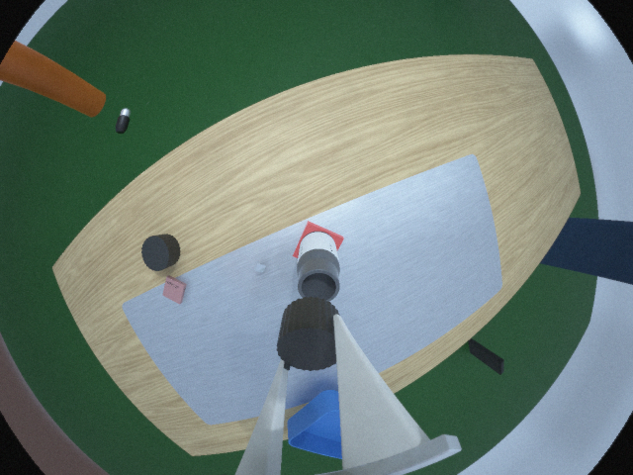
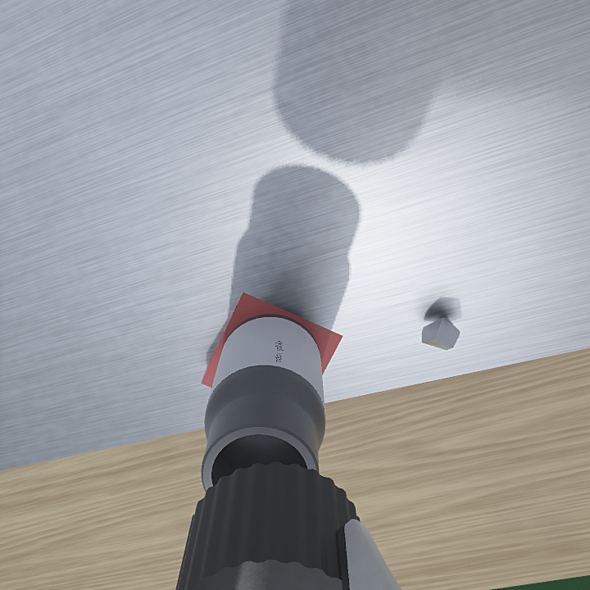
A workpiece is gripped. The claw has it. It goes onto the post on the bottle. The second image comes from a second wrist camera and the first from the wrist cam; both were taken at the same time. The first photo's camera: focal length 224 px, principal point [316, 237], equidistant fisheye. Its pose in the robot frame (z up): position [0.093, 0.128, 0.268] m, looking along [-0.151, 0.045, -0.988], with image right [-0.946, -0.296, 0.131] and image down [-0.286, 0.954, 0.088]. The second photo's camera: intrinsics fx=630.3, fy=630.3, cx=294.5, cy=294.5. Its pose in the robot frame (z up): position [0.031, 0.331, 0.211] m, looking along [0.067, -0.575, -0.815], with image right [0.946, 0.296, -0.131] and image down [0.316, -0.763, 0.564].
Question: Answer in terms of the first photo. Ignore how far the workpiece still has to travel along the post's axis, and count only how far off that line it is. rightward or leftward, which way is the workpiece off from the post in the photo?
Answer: leftward
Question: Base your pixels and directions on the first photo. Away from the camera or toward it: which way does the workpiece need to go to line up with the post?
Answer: toward
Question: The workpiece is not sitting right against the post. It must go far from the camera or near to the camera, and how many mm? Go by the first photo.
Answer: Near to the camera, by 6.4 mm.
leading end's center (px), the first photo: [311, 319]
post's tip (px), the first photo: [318, 287]
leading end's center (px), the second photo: [275, 534]
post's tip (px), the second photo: [260, 477]
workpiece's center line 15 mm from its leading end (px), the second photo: [274, 580]
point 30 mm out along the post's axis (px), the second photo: [253, 546]
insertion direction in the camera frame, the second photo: [0.00, -0.32, 0.95]
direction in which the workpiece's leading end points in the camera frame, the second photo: [0.00, -0.34, 0.94]
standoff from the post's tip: 33.2 mm
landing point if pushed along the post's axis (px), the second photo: [279, 458]
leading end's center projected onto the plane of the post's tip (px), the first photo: [311, 294]
